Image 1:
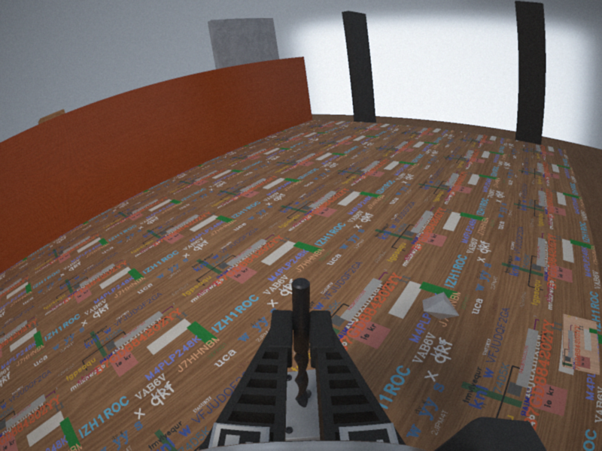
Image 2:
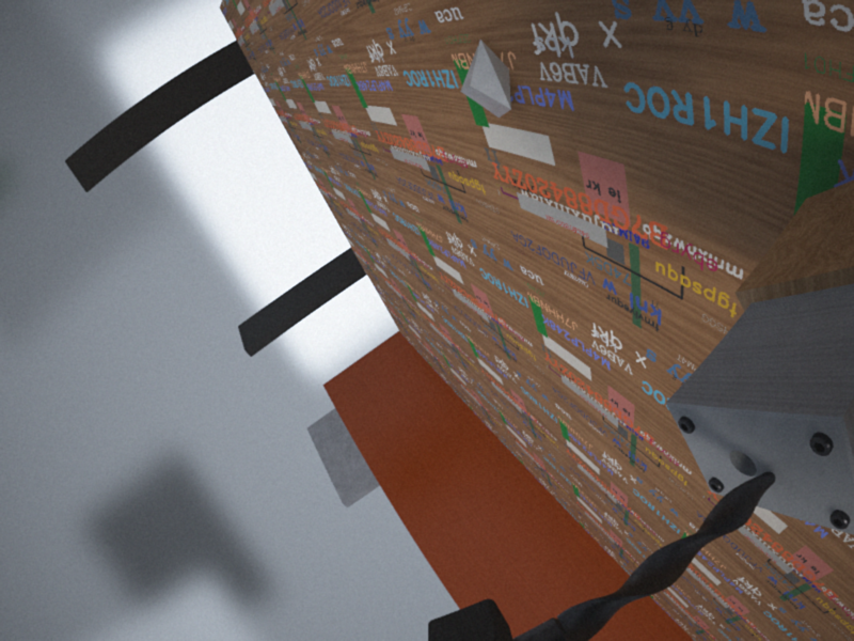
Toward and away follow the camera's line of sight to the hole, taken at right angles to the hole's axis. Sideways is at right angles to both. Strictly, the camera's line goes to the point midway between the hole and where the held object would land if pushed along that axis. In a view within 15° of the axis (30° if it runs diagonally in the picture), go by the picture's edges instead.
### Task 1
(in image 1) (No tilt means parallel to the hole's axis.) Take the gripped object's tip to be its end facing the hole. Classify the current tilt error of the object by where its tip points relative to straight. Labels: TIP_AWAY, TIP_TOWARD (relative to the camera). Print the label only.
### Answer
TIP_TOWARD
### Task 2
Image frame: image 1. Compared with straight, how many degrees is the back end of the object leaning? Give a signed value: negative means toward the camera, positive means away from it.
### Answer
+3.3°
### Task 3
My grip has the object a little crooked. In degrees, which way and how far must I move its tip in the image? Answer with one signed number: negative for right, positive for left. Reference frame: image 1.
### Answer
-8.4°
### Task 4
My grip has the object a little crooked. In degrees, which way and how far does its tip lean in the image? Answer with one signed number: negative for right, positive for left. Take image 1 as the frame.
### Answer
8.4°
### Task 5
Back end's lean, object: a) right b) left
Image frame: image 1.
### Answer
a
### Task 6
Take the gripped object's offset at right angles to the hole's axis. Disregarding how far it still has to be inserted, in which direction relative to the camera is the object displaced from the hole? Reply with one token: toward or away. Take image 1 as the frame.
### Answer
toward
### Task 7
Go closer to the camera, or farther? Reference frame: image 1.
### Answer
Farther.
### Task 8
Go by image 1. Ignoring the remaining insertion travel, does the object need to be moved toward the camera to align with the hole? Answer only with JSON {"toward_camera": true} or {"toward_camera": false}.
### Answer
{"toward_camera": false}
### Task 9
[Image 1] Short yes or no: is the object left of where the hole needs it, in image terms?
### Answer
Yes
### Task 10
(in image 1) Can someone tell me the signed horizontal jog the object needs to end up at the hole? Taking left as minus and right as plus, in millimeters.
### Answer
+4 mm
